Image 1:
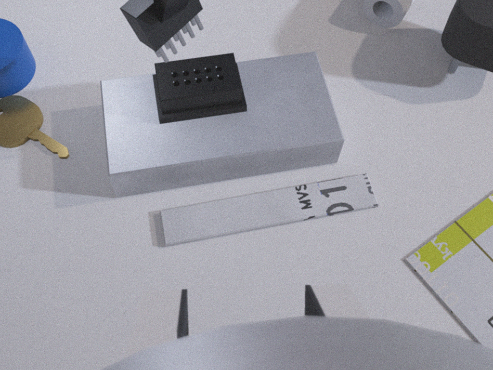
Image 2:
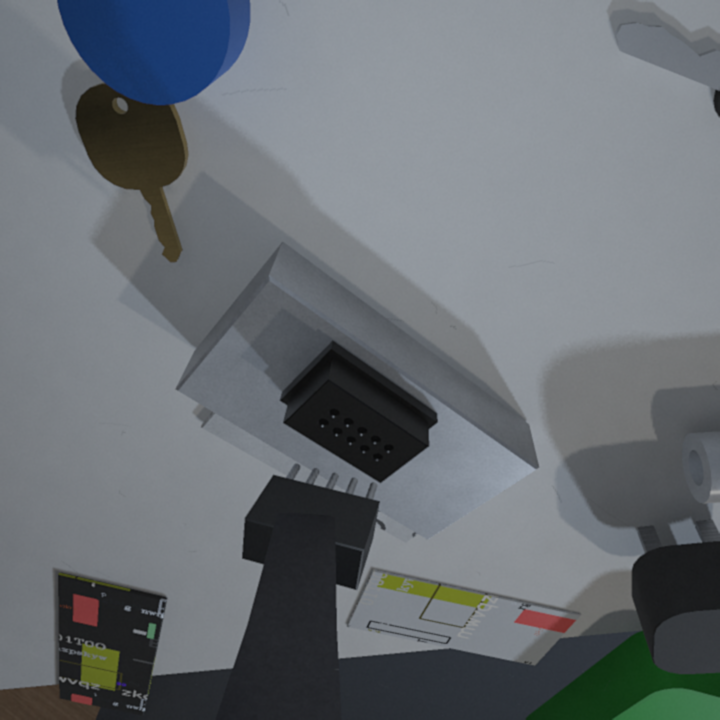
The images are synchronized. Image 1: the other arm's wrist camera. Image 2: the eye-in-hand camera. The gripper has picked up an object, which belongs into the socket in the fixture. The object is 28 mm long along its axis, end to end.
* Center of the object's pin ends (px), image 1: [180, 42]
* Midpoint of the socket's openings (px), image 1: [197, 75]
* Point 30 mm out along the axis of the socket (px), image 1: [193, 28]
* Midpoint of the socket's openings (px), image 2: [356, 435]
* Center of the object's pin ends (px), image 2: [333, 484]
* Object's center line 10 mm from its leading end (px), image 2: [323, 507]
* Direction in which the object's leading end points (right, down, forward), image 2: [0.22, -0.36, 0.91]
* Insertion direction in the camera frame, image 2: [0.07, -0.60, 0.80]
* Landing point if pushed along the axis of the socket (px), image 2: [342, 424]
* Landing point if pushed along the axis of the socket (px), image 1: [184, 76]

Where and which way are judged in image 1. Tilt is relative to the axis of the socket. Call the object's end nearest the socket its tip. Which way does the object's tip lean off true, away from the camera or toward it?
Toward

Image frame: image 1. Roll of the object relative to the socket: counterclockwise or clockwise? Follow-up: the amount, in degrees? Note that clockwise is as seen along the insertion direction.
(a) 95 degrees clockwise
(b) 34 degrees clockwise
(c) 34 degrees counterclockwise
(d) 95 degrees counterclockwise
c

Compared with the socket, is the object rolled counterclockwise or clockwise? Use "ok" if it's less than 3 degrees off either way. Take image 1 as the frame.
Counterclockwise

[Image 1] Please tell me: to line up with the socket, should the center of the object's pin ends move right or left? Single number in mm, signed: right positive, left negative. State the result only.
+5.8

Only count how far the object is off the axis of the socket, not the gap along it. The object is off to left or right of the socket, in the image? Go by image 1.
Left

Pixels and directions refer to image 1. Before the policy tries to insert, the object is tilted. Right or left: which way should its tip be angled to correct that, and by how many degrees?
Left, 16 degrees

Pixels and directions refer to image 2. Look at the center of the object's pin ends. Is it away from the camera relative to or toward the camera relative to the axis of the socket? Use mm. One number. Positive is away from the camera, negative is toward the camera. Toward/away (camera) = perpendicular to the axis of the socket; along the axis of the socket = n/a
-3.8

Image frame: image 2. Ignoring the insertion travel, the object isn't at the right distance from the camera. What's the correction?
Move it farther from the camera.
